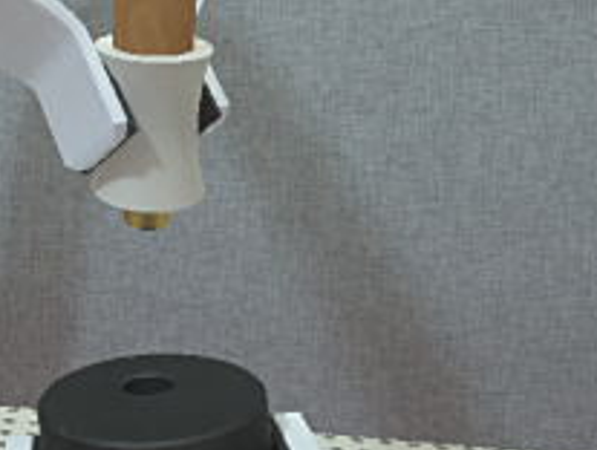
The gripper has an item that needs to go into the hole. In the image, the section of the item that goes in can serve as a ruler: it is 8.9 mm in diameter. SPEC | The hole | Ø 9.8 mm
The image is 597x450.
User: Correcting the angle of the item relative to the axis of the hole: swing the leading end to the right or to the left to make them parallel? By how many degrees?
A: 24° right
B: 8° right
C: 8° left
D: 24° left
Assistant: B
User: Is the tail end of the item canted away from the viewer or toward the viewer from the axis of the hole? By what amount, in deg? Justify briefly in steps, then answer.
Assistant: If it were straight, the item would be seen about 79° from end-on
It's seen about 64° from end-on
Its tail end leans 79 - 64 = 15° toward the viewer, so its leading end points away from the viewer
Final answer: toward, 15°
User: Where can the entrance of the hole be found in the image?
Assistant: (147, 383)
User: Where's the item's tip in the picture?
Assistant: (146, 220)
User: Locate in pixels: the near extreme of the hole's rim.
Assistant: (148, 393)
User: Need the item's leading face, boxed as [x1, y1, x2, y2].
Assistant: [124, 210, 168, 230]
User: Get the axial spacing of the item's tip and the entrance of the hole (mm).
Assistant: 30.3 mm
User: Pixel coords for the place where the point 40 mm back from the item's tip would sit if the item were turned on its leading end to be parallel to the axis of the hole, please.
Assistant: (123, 13)
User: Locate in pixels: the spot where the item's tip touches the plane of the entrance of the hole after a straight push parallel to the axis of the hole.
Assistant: (163, 377)
